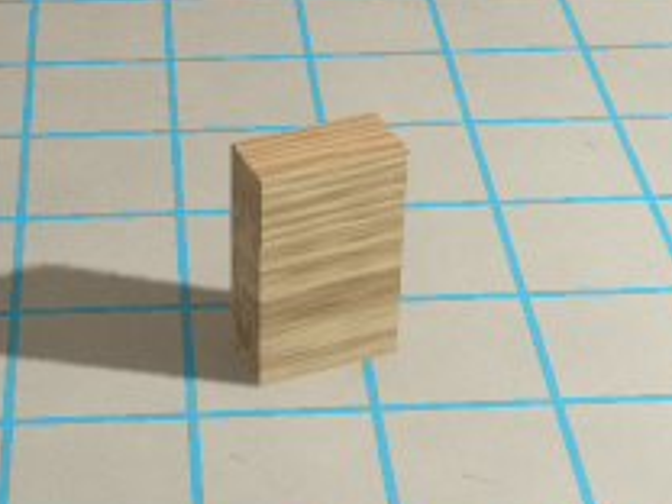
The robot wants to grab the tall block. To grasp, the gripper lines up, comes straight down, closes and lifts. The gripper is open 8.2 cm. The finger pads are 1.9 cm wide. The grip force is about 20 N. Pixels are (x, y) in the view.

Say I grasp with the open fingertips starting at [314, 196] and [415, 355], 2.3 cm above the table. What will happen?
It's held firmly, and lifts cleanly.
